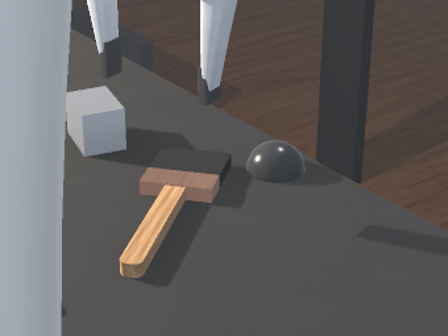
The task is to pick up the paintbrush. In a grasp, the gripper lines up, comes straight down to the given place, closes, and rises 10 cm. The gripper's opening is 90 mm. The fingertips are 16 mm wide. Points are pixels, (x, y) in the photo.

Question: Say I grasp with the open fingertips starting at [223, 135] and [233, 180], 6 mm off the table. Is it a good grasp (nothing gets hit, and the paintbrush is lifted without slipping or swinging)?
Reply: No.
